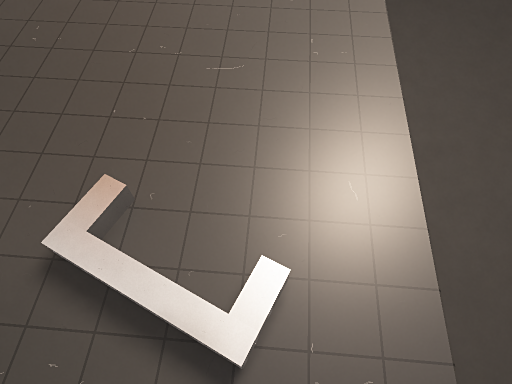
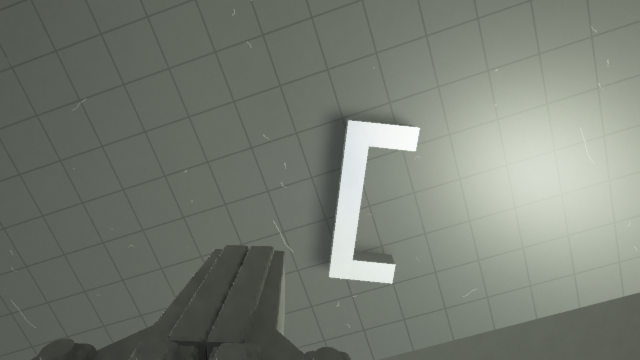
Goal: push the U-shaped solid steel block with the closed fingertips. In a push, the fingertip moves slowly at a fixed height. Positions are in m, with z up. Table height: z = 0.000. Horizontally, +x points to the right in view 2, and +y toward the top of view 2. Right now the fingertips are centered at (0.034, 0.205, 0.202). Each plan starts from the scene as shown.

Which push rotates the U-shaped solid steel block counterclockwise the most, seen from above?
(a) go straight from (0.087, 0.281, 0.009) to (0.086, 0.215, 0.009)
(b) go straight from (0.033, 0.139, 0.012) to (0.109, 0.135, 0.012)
(b)

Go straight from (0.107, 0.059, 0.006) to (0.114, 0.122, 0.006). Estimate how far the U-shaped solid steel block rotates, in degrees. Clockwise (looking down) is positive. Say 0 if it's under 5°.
-12

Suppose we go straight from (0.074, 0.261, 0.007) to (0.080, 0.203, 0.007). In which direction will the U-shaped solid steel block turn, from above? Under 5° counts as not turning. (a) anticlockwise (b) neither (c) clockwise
b

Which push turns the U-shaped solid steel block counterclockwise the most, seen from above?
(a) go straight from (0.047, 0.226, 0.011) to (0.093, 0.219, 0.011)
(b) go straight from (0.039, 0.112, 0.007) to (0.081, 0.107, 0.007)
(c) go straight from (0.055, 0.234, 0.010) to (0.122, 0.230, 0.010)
(b)
